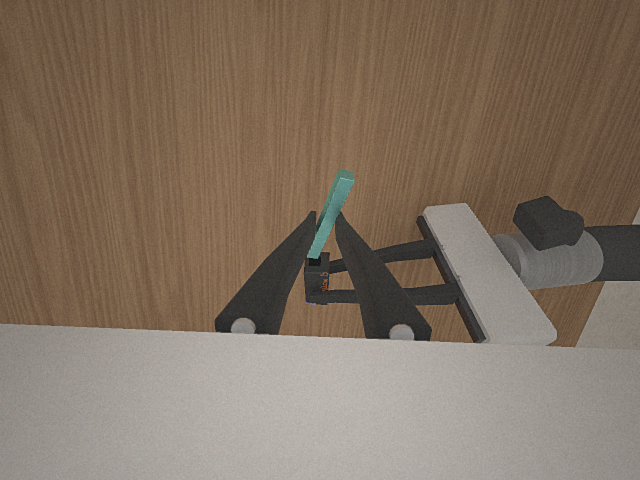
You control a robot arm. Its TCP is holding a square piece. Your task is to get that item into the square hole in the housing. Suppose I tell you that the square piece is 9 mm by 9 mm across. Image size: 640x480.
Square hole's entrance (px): (314, 261)
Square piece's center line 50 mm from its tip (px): (332, 208)
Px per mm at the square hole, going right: 1.2
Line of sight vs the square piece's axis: 39°
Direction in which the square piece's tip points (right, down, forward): [-0.27, 0.62, 0.74]
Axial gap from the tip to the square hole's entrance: 11 mm
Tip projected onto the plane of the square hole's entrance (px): (312, 261)
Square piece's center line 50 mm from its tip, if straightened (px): (310, 205)

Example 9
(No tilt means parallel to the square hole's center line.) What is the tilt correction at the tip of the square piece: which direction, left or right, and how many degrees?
Right, 16°

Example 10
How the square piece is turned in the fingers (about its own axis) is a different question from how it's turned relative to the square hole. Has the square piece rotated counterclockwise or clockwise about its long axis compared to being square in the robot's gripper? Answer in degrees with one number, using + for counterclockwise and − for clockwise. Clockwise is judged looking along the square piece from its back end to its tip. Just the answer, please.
5
